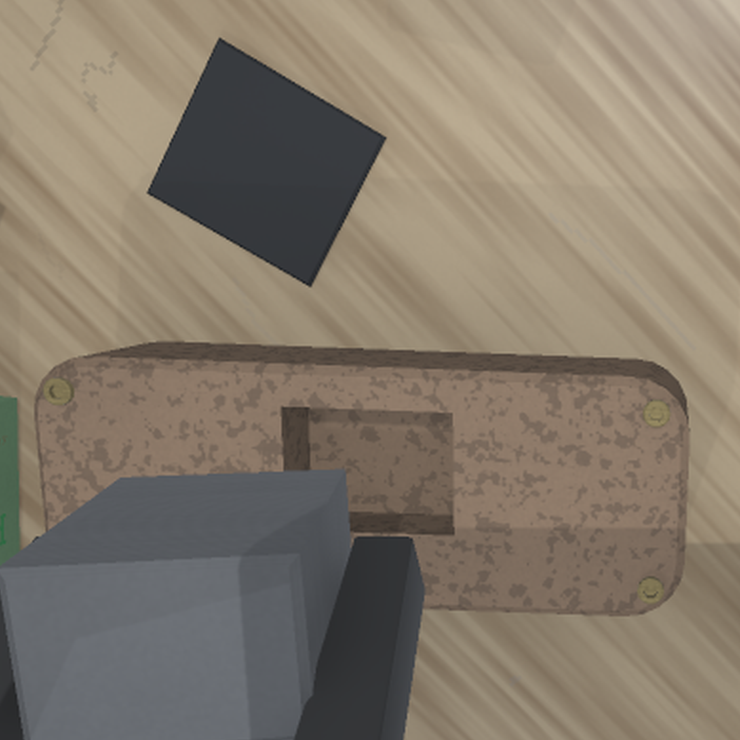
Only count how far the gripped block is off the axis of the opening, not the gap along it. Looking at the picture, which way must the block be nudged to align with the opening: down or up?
Up
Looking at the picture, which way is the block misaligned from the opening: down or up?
Down
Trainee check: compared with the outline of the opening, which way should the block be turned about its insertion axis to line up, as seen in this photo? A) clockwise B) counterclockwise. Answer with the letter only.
A
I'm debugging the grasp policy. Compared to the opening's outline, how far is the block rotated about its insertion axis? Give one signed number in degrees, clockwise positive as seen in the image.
-2°
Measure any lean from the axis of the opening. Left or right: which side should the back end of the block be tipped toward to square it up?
Left
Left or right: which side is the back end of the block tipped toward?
Right
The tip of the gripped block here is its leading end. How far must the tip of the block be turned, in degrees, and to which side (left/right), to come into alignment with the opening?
10 degrees, right
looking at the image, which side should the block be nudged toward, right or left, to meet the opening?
right
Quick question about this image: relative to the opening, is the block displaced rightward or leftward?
It's displaced leftward.
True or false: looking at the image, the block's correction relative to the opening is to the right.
True
